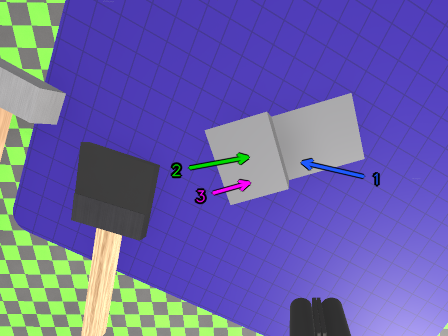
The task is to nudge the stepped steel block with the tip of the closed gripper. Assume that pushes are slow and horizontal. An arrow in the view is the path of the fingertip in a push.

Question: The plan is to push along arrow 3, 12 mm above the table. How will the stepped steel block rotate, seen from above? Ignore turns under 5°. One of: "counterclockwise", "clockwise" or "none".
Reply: counterclockwise
